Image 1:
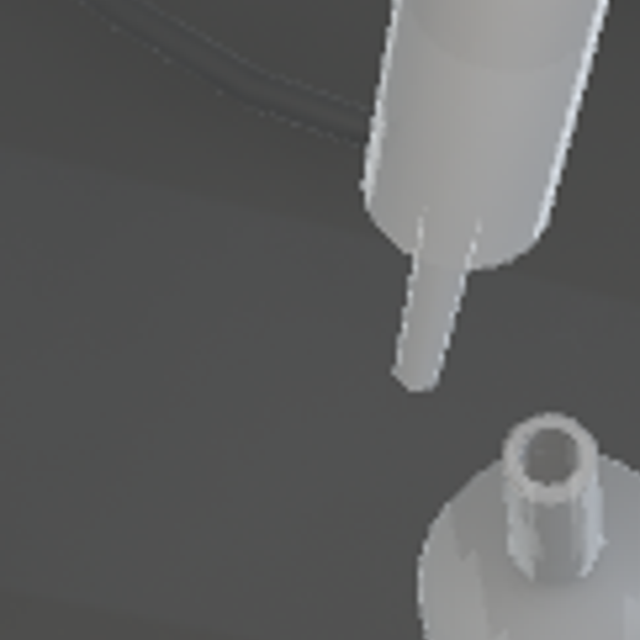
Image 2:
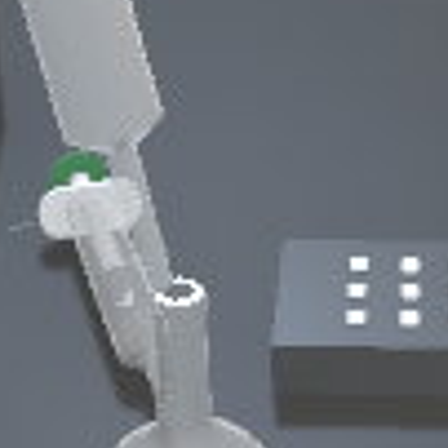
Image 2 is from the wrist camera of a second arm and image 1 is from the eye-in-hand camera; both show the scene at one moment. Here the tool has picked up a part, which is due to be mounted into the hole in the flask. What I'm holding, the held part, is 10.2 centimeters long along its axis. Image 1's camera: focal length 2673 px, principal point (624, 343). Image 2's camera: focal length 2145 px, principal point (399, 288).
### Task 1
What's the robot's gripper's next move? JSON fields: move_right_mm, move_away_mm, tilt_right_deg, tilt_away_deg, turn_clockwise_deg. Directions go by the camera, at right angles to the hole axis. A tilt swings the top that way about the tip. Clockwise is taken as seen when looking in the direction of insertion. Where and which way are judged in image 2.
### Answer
{"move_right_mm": 2.1, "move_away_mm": 10.3, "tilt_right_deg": 12, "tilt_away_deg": -9, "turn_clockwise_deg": 0}
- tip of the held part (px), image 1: (416, 373)
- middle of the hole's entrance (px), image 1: (549, 456)
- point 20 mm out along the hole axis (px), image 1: (542, 358)
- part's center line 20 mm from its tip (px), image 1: (451, 217)
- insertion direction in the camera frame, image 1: [0.00, 0.38, 0.92]
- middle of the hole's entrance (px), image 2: (177, 291)
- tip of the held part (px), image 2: (161, 286)
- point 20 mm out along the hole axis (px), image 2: (171, 163)
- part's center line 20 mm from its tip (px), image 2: (119, 146)
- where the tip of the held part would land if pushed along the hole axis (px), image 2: (164, 334)
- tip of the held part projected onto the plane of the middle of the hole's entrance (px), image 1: (423, 409)
